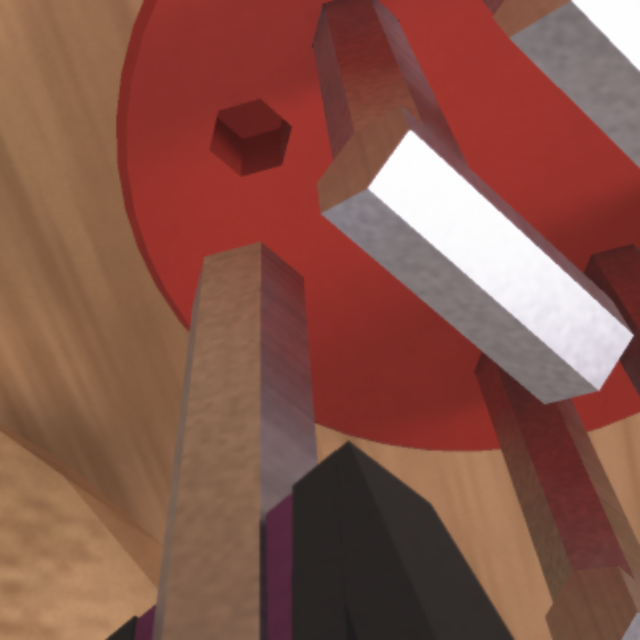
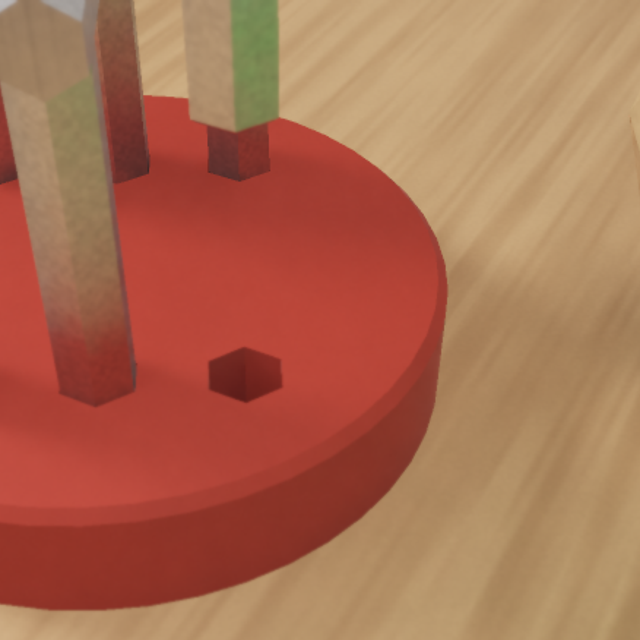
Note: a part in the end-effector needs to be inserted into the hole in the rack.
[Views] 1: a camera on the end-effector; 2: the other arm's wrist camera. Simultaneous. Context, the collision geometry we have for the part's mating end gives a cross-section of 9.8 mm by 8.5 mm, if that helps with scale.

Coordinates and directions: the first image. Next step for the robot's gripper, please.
It's lined up and straight, so guide it straight in.
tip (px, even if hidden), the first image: (247, 287)
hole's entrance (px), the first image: (250, 138)
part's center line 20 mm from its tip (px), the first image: (243, 444)
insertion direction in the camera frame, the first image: [0.00, -0.40, 0.91]
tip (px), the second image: (234, 110)
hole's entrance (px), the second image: (245, 374)
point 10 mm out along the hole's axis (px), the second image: (242, 305)
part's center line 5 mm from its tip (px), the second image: (232, 61)
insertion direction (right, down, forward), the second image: [-0.01, 0.67, 0.75]
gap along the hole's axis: 33.4 mm
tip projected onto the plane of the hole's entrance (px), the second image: (244, 374)
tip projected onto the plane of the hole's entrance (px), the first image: (250, 137)
